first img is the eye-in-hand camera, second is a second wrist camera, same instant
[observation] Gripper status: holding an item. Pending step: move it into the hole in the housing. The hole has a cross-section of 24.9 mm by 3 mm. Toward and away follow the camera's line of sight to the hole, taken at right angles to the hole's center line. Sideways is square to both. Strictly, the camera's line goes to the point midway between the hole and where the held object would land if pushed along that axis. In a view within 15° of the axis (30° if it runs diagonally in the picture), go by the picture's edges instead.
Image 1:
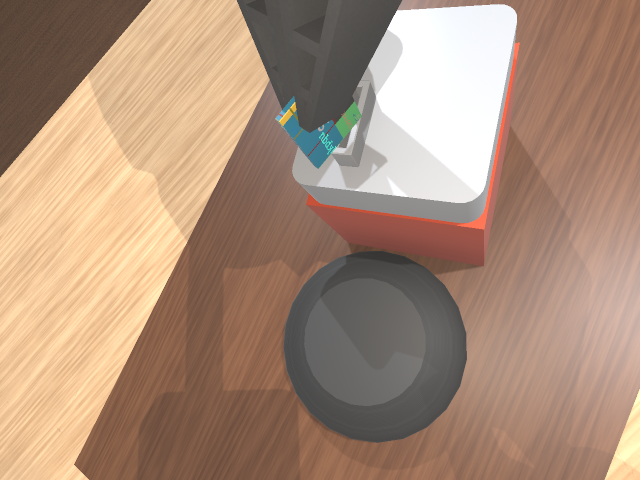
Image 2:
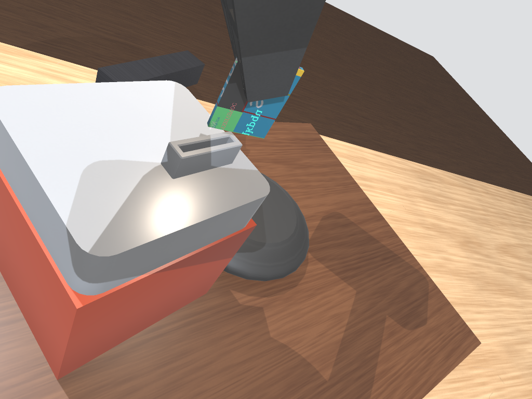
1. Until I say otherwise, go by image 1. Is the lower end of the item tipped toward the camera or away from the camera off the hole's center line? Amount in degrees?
0°
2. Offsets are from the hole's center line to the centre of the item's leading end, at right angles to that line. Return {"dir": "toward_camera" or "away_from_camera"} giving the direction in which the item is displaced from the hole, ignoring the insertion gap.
{"dir": "toward_camera"}
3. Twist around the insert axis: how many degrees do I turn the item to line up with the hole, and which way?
27°, counterclockwise
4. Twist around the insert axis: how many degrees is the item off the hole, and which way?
27°, clockwise
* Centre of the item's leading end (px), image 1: (338, 141)
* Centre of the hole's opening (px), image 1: (350, 116)
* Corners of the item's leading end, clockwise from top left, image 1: (357, 114), (362, 116), (318, 169), (314, 166)
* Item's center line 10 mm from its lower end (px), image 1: (328, 127)
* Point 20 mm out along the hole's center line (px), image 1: (332, 83)
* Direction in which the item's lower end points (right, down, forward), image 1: [0.36, 0.27, 0.90]
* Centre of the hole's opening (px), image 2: (208, 143)
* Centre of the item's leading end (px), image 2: (236, 131)
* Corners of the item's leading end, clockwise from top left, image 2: (206, 123), (262, 135), (263, 138), (207, 127)
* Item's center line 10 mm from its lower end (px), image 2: (247, 111)
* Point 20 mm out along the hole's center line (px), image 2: (229, 99)
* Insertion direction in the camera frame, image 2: [-0.45, 0.63, 0.63]
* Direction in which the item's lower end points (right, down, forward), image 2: [-0.44, 0.63, 0.64]
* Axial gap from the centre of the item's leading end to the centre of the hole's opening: 3.9 mm
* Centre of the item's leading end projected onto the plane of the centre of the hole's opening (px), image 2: (232, 138)
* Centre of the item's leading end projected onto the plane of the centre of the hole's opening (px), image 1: (341, 146)
